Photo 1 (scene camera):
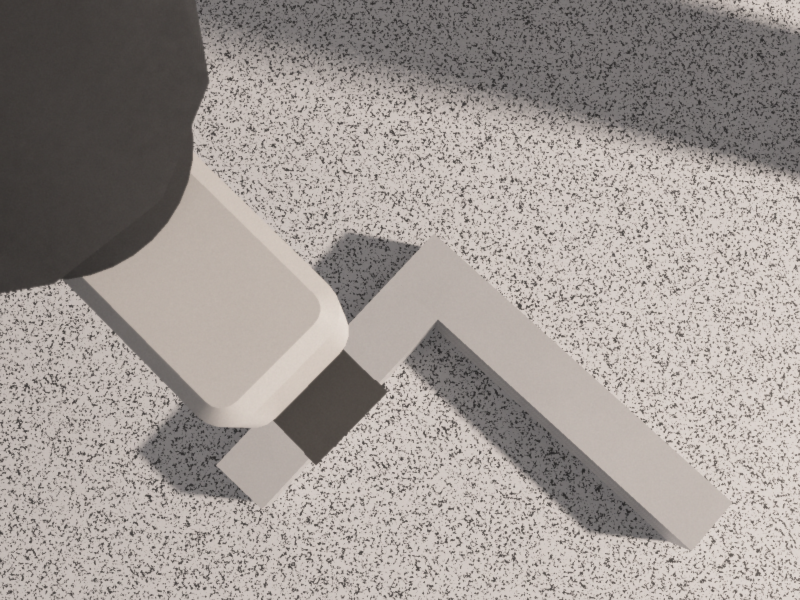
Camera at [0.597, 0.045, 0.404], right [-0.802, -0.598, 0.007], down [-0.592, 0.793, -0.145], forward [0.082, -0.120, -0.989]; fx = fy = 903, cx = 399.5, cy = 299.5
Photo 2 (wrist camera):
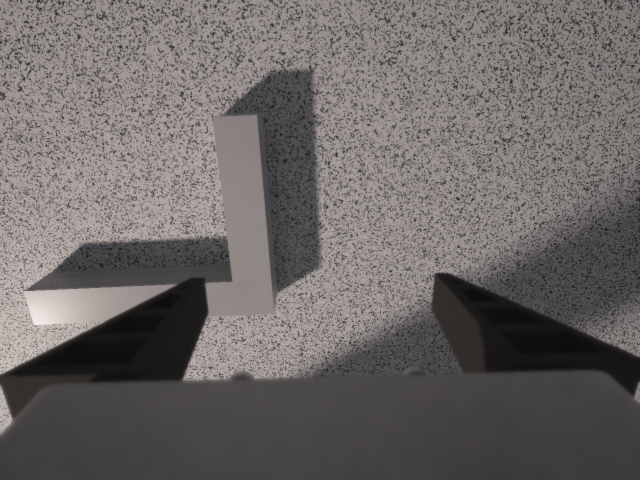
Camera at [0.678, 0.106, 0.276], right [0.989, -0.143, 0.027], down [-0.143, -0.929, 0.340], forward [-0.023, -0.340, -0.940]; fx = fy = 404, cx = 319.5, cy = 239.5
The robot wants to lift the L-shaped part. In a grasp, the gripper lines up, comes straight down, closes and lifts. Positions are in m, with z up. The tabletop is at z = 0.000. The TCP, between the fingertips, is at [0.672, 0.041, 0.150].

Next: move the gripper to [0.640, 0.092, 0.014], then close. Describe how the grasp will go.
It's held firmly, and lifts cleanly.
